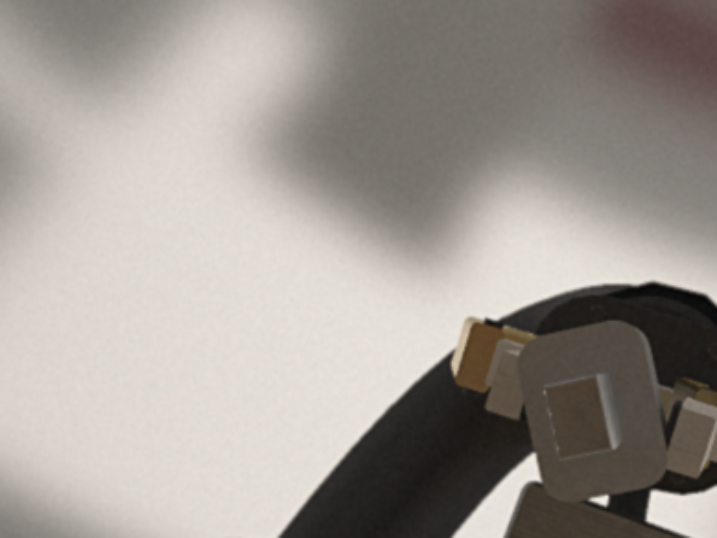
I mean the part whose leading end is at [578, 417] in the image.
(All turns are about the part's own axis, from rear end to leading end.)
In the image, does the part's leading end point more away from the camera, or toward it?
toward

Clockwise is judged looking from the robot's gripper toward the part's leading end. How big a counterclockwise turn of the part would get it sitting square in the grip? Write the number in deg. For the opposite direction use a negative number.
+30

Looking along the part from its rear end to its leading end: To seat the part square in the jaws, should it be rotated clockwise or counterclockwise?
counterclockwise
